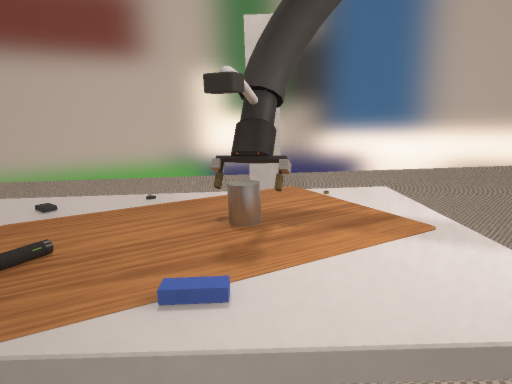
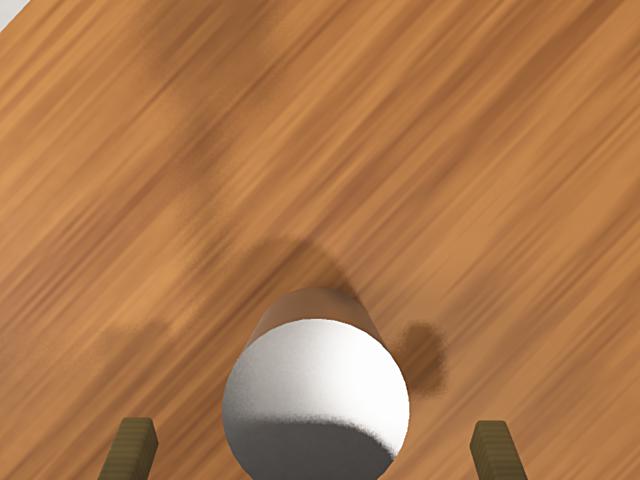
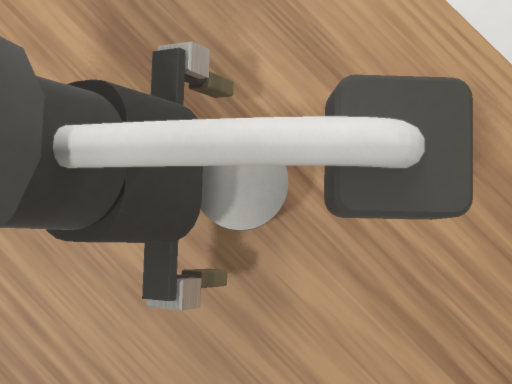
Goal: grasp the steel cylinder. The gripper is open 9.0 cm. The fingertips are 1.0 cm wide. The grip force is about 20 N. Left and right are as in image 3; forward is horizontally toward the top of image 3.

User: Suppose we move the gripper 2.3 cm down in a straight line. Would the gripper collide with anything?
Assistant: No.
